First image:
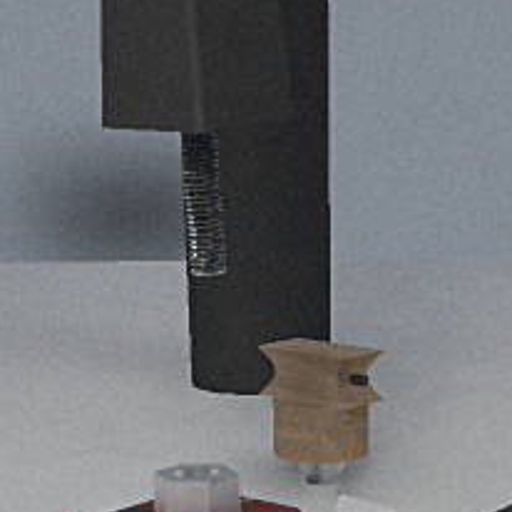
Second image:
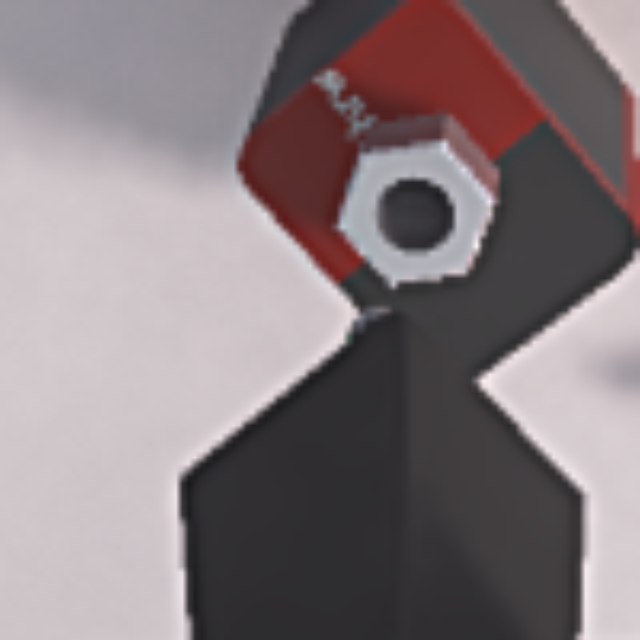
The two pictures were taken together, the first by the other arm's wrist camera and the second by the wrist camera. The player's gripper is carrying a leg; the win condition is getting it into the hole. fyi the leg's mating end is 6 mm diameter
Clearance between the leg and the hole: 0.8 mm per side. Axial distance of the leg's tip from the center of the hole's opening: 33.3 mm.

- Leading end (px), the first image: [208, 272]
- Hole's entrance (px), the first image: [195, 472]
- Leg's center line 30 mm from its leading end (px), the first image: [194, 74]
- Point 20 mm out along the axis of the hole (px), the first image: [191, 355]
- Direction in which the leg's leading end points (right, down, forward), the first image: [0.06, 0.89, 0.44]
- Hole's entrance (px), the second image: [415, 215]
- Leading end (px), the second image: [381, 339]
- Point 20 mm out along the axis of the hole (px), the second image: [397, 307]
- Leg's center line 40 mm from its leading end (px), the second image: [384, 628]
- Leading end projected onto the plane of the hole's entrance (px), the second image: [412, 180]
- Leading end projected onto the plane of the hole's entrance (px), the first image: [216, 471]

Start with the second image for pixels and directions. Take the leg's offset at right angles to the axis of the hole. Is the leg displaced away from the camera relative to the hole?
No

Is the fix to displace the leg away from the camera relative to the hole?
Yes

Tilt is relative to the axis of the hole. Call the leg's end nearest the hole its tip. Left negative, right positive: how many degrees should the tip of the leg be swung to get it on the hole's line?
5.7°

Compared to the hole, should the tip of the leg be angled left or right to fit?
Right.

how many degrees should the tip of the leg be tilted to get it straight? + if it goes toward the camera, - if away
-1.6°

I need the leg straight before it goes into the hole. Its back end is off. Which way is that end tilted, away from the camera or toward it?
Away from the camera.

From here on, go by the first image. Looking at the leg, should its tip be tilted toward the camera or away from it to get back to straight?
toward

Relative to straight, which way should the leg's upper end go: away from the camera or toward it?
Its upper end should go away from the camera.
